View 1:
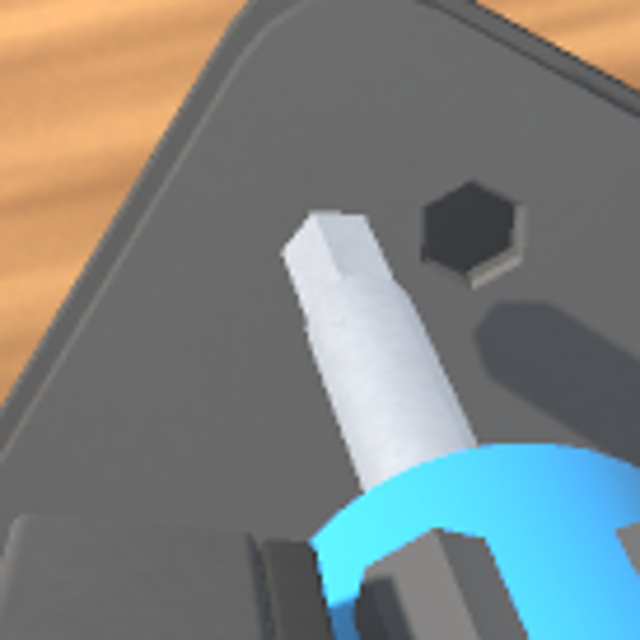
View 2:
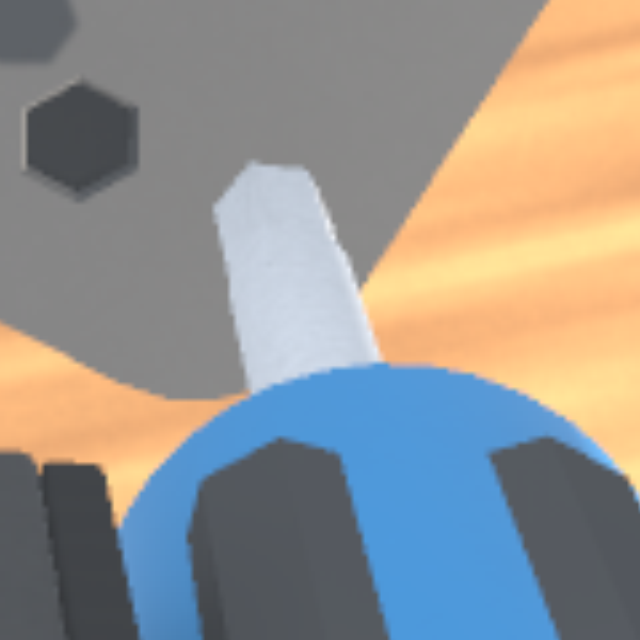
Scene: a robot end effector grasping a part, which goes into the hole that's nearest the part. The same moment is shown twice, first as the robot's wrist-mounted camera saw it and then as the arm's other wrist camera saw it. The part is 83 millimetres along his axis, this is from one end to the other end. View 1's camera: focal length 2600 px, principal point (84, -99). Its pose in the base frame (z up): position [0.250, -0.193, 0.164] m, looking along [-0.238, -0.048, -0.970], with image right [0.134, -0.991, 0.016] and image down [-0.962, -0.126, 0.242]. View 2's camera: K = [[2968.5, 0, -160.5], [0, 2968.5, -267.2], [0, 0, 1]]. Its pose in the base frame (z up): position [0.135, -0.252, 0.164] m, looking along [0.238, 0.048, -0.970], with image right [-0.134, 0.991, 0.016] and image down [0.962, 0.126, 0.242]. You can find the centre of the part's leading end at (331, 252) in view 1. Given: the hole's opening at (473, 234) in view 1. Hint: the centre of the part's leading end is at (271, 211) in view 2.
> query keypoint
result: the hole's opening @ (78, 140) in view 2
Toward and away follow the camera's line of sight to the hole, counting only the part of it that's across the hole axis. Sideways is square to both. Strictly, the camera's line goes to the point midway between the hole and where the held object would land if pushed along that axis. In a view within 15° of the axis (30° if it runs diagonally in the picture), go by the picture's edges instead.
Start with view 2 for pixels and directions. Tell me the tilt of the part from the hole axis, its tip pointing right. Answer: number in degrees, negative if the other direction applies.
3

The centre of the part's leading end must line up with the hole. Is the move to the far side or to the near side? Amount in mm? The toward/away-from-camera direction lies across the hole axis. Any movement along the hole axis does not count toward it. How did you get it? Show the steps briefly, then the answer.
View 2: tip at (271, 211), hole at (78, 140)
View 1: tip at (331, 252), hole at (473, 234)
Let g be the gap along the axis, d the offset away from view 2's camera, and s the offset to the right in view 2
s ≈ 8.8 mm
In view 2 it looks 6.1 mm out along the axis: 0.38 g + 0.92 d - 0.06 s = 6.1
In view 1 it looks -2.3 mm out along the axis: 0.39 g - 0.91 d - 0.1 s = -2.3
Solving: g = 6.7 mm, d = 4.4 mm
So: near side, 4.4 mm

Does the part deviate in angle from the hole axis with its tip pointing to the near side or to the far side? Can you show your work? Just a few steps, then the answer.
Tip at (271, 211)
30 mm back along its center line: (337, 459)
If it were straight, that would be at (379, 484)
The difference has a component of 35.1 px to the near side
At about 20.62 px/mm, that's 35.1 / 20.62 = 1.7 mm
Its rear end leans asin(1.7 / 30) = 3° that way, so its tip points to the far side
So: far side

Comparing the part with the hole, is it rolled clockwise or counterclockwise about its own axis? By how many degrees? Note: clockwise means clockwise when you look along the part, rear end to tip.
counterclockwise, 23°
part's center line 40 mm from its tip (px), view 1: (478, 607)
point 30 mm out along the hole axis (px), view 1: (565, 445)
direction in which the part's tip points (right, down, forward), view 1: [-0.08, -0.28, 0.96]
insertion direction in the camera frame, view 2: [-0.02, -0.24, 0.97]
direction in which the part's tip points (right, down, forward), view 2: [0.05, -0.20, 0.98]
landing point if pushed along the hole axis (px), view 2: (252, 164)
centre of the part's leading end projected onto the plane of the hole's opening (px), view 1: (320, 213)
